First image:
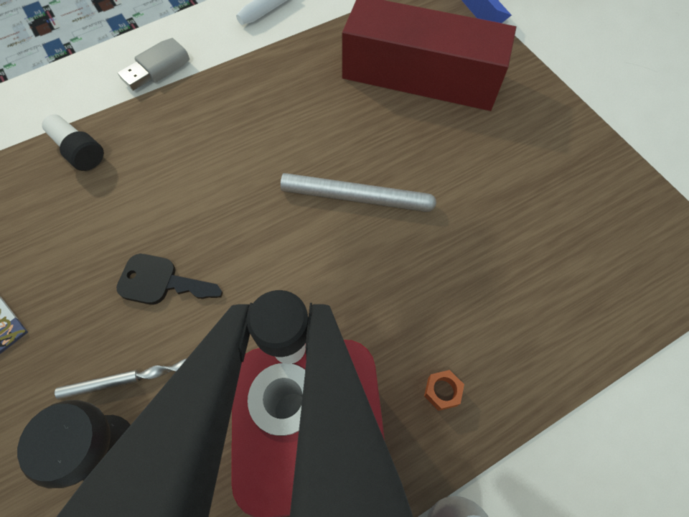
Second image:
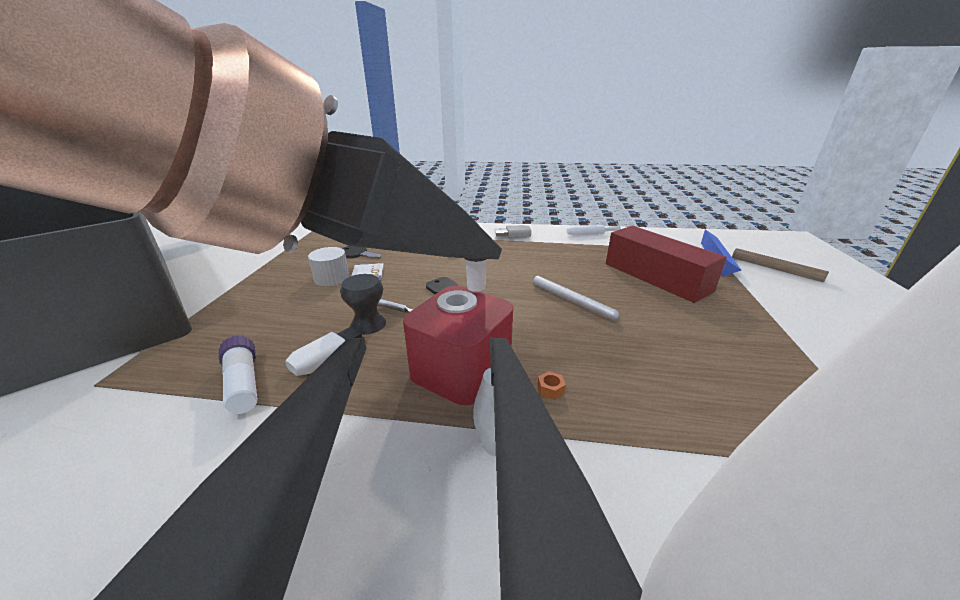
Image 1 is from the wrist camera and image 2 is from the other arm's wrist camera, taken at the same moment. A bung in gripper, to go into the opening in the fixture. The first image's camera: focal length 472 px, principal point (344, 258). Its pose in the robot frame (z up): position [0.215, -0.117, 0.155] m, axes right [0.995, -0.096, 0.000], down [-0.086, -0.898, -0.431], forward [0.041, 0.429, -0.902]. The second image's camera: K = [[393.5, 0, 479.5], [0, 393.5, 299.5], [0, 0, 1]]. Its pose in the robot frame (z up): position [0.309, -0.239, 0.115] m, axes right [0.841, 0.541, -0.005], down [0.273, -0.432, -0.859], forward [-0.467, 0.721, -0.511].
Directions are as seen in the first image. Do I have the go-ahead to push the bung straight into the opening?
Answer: Not yet. Move the bung 1.4 mm left and 15.2 mm down in the image. Then push it straight in.
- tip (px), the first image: (289, 347)
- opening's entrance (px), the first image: (282, 398)
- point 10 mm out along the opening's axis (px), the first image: (278, 392)
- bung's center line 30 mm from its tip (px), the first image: (277, 317)
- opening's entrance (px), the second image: (457, 300)
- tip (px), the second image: (476, 287)
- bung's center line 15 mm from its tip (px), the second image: (476, 263)
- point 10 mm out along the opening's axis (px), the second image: (456, 284)
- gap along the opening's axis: 2.0 mm
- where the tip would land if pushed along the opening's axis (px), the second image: (476, 290)
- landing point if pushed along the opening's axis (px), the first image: (289, 349)
